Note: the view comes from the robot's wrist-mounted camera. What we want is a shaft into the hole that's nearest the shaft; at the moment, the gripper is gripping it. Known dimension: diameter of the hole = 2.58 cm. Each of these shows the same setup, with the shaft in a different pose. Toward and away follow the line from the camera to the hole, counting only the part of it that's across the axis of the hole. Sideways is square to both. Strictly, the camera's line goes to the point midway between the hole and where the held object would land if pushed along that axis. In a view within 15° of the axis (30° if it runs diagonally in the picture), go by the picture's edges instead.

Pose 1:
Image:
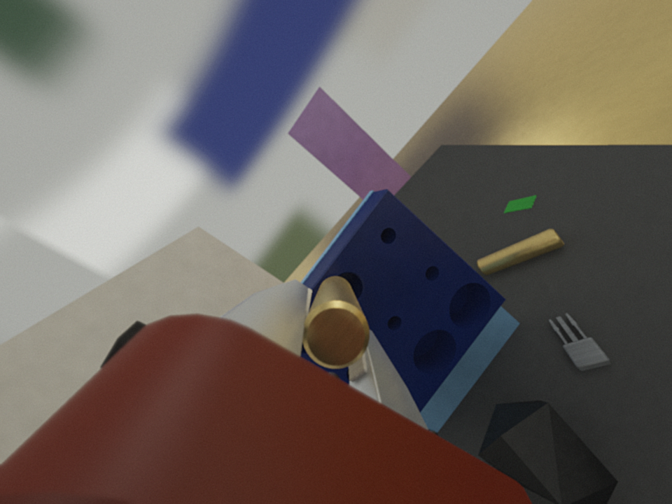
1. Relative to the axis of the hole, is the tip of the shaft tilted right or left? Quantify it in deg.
right, 12 deg

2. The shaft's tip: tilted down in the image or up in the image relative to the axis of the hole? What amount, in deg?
down, 10 deg
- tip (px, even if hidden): [335, 292]

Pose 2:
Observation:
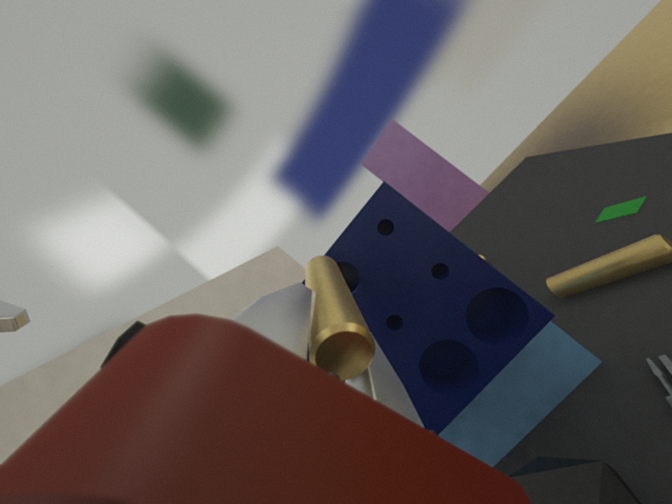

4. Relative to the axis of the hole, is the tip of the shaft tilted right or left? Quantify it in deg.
left, 15 deg

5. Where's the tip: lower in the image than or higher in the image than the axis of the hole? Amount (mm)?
higher, 8.5 mm

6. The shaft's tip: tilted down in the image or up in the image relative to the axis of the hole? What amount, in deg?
up, 12 deg
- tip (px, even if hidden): [321, 270]

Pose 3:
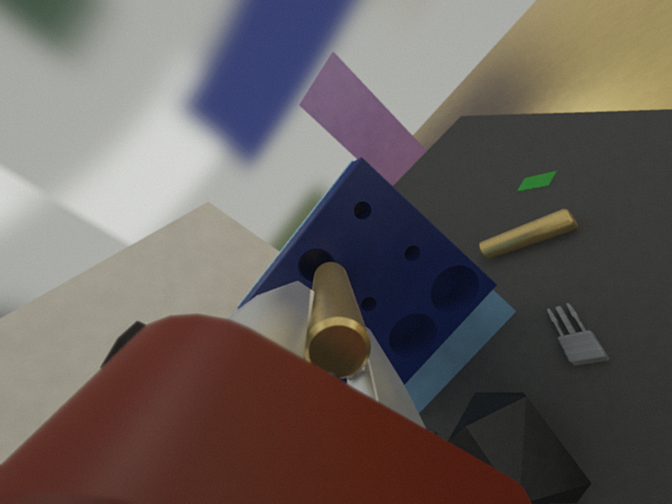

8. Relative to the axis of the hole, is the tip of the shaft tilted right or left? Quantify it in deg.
right, 4 deg

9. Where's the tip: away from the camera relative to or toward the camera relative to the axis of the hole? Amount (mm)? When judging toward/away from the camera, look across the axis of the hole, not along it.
away, 10.7 mm

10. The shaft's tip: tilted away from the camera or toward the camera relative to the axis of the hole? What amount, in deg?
away, 6 deg
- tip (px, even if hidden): [330, 277]

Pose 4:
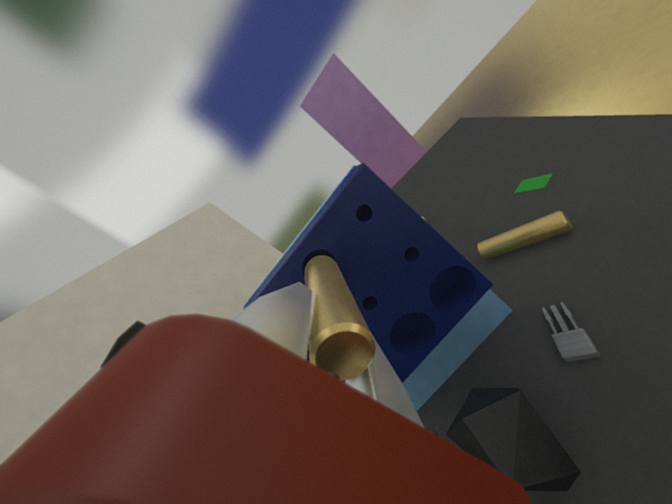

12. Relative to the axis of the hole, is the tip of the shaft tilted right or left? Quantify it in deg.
0 deg

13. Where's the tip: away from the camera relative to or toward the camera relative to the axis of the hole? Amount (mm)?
0.0 mm

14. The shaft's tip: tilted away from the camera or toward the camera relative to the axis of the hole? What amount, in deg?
0 deg
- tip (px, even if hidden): [321, 270]

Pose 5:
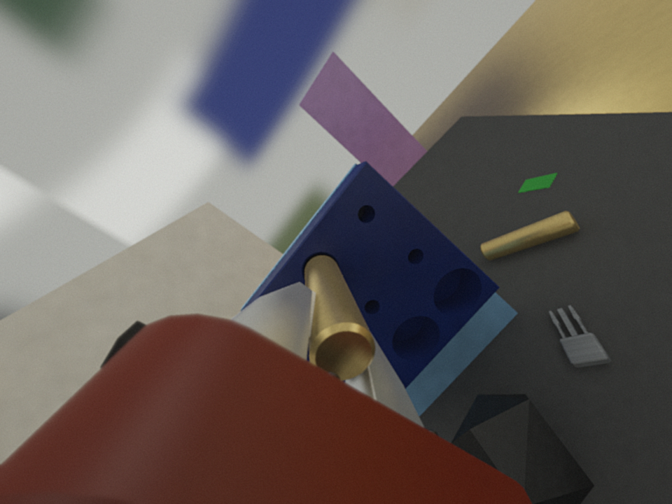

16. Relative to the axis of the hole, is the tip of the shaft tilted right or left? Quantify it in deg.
0 deg

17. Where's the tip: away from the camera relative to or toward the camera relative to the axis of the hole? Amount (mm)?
away, 0.4 mm

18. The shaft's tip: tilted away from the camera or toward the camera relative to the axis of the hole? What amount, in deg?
0 deg
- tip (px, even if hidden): [321, 270]

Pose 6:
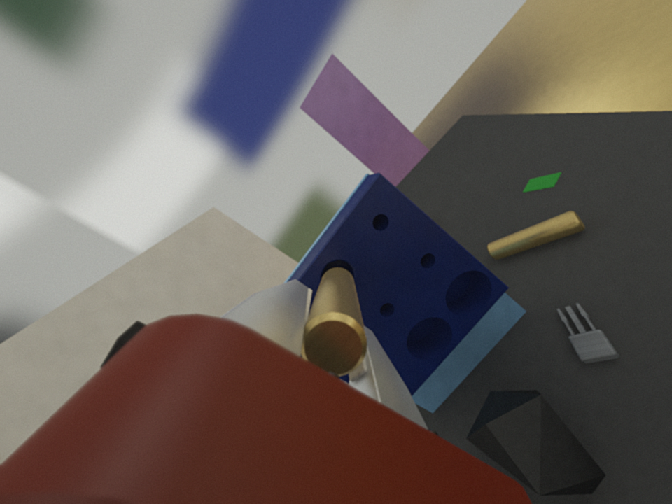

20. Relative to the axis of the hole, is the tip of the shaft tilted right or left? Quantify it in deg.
right, 6 deg

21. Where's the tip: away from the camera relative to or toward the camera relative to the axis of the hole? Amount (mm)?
away, 1.6 mm

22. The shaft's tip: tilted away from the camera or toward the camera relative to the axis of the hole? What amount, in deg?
away, 11 deg
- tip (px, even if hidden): [337, 283]
